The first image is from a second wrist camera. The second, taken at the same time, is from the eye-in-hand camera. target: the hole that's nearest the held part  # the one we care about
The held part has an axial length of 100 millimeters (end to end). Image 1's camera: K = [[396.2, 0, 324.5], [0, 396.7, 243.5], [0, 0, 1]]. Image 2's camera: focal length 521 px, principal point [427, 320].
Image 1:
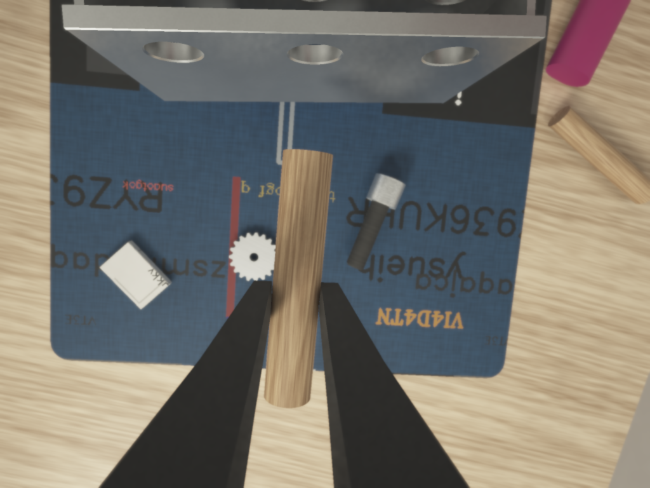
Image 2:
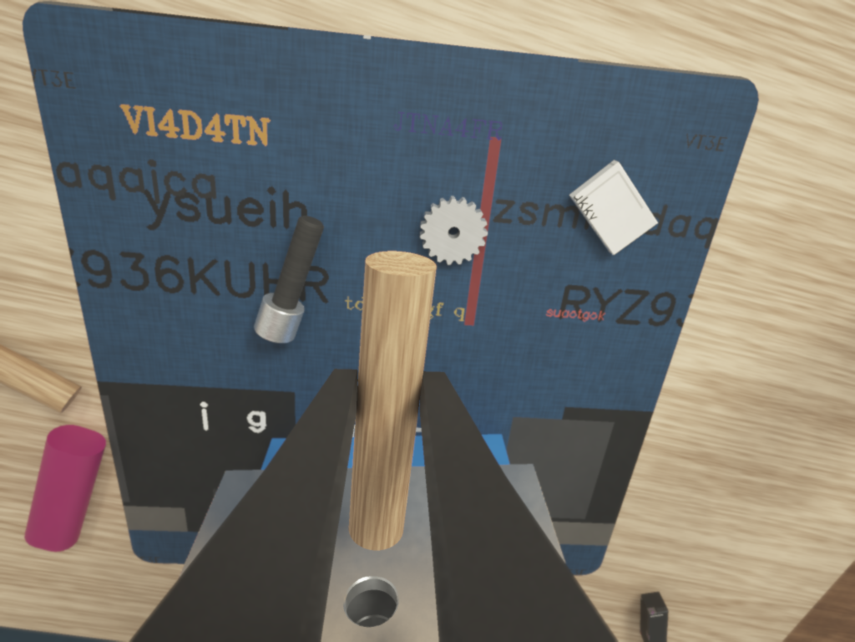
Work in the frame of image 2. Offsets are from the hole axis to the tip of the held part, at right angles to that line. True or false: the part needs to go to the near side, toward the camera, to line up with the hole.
True
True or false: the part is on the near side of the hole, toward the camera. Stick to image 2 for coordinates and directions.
False
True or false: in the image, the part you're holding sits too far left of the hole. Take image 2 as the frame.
False
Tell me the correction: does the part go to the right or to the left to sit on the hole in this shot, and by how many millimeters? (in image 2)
To the left, 3.2 millimeters
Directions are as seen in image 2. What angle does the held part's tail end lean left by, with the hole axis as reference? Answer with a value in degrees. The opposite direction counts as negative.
-6
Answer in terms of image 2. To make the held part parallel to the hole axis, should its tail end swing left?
yes
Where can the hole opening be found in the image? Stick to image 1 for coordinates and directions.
[315, 55]
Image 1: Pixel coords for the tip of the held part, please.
[308, 153]
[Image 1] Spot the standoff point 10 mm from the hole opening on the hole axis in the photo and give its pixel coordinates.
[315, 82]
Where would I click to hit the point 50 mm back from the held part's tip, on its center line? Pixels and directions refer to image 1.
[297, 278]
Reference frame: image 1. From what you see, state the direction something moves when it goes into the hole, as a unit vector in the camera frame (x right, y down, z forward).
[-0.01, -0.99, -0.12]
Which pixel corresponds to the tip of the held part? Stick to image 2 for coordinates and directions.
[376, 527]
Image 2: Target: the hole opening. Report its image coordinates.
[371, 600]
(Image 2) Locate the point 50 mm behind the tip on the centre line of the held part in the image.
[387, 412]
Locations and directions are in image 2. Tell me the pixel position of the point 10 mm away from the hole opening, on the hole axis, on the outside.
[370, 582]
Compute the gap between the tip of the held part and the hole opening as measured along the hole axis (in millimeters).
35.8 mm
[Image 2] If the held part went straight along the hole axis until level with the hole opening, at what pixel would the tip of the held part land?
[379, 595]
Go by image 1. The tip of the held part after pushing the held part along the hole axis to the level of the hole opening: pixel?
[306, 57]
